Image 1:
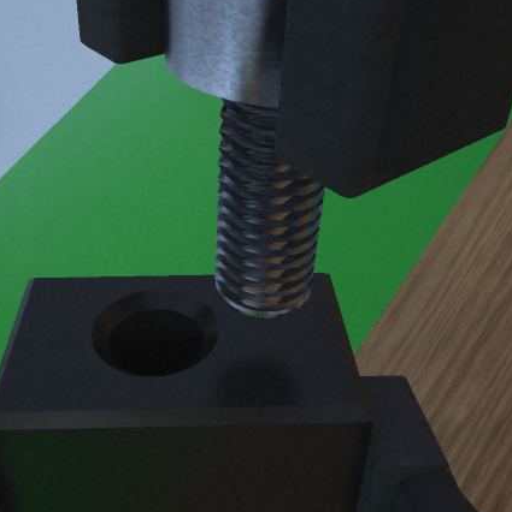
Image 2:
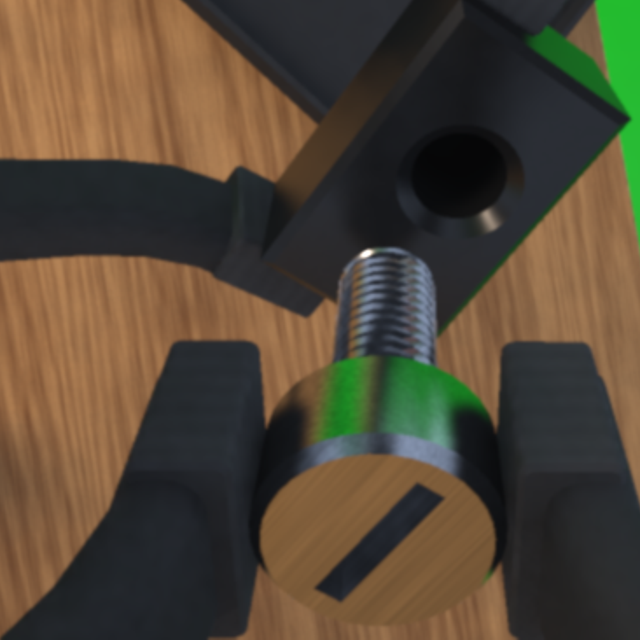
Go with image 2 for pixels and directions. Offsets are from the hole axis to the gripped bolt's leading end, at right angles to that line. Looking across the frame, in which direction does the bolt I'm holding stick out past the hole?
To the left.

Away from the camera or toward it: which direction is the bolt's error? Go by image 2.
Away from the camera.

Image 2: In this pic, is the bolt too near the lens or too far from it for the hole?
Too far

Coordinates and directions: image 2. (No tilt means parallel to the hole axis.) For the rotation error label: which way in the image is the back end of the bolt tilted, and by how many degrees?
Left, 2.2°

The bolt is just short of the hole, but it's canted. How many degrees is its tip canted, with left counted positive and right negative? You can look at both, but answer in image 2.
-2.2°

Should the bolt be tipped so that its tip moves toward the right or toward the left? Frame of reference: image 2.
Its tip should move toward the left.
